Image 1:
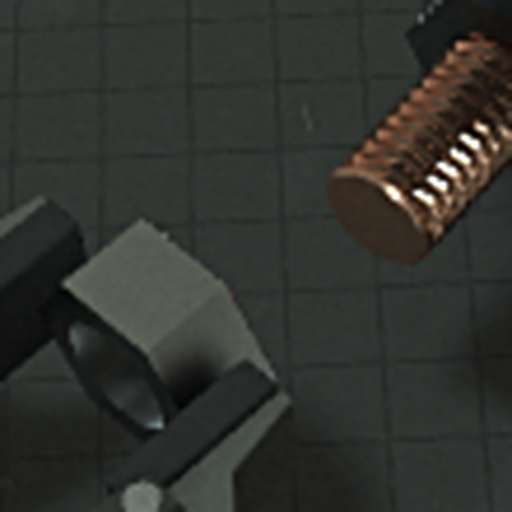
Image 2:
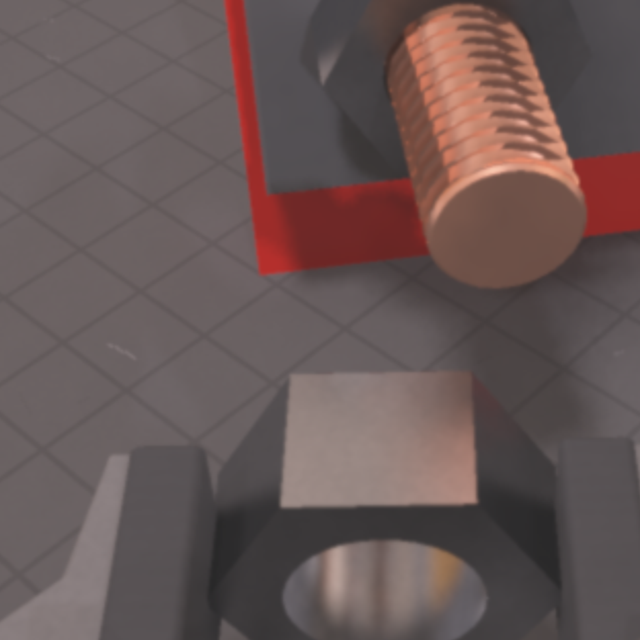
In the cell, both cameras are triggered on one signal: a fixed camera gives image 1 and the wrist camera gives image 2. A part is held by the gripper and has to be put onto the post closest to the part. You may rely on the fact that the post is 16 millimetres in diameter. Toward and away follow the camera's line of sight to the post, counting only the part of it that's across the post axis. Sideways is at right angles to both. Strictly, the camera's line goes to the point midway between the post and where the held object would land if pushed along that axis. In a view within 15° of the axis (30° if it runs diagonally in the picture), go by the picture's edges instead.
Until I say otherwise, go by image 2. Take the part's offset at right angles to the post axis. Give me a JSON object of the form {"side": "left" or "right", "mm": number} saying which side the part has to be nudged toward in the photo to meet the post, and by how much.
{"side": "right", "mm": 15.7}
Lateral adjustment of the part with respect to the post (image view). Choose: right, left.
Right
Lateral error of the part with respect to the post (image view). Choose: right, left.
Left
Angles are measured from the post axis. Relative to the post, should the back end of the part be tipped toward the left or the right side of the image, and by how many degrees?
Toward the right side, 9 degrees
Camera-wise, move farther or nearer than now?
Nearer
